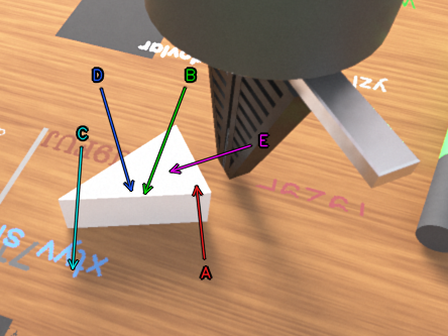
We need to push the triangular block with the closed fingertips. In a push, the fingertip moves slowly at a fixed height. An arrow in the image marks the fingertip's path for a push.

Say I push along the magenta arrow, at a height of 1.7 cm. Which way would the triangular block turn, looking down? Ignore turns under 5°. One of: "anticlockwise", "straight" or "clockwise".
straight
